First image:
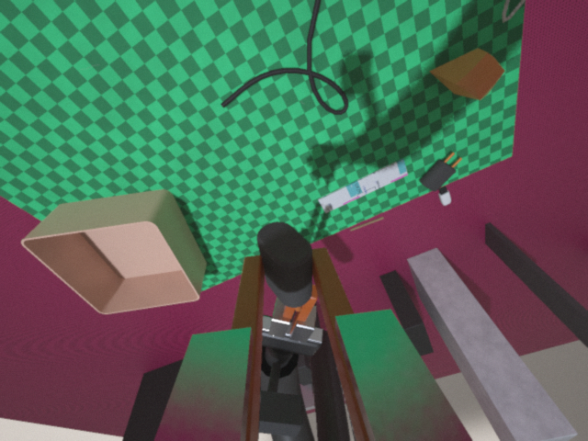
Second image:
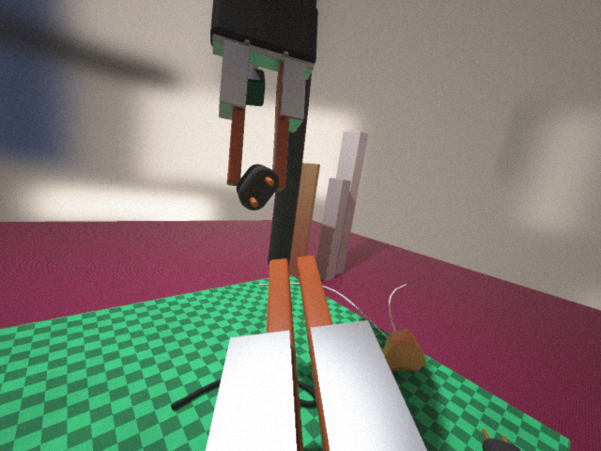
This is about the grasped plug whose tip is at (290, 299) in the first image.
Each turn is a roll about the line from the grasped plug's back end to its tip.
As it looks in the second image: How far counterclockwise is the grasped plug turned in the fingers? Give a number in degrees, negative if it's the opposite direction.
-30
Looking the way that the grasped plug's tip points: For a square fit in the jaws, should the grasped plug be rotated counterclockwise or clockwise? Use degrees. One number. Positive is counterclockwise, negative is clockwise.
-30
